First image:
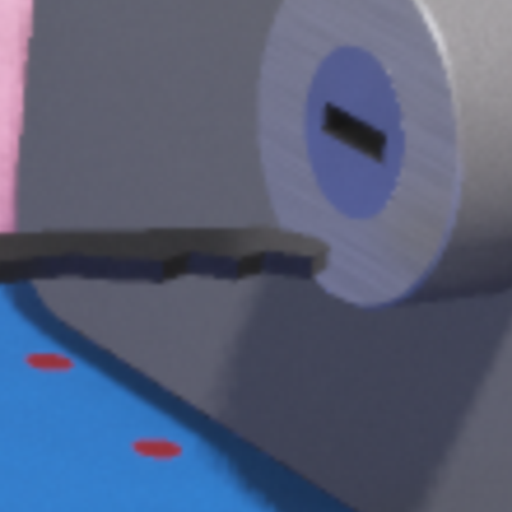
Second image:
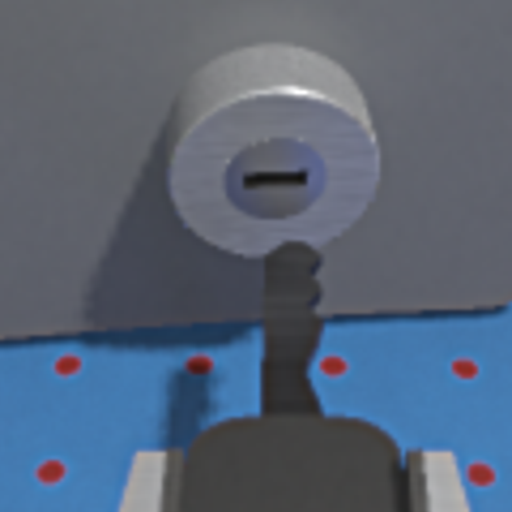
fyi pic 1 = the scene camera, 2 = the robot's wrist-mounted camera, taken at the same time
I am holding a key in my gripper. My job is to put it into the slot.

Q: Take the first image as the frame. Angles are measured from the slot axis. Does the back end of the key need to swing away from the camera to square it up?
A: No
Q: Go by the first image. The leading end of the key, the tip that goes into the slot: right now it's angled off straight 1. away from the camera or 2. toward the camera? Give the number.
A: 2
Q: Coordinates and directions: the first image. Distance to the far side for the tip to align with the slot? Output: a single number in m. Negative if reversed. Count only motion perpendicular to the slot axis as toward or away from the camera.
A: -0.0012
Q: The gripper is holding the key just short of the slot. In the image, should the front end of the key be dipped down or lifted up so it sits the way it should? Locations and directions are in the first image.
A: up
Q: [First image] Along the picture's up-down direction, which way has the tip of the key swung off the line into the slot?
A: Downward
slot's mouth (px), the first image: [354, 132]
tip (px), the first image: [321, 252]
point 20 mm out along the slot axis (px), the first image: [150, 153]
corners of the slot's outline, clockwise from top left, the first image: [325, 100], [387, 134], [383, 165], [322, 131]
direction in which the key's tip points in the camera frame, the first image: [0.89, -0.08, 0.45]
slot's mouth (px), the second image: [275, 179]
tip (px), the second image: [294, 246]
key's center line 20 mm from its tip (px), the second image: [294, 345]
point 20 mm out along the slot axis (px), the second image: [291, 278]
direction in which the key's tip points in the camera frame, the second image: [0.00, -0.80, 0.60]
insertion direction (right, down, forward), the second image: [-0.11, -0.82, 0.57]
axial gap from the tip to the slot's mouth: 0.0037 m
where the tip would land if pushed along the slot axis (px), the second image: [291, 229]
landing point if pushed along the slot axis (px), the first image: [358, 248]
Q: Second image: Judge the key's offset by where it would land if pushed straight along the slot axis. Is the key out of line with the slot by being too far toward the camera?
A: No
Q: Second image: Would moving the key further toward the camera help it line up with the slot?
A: Yes
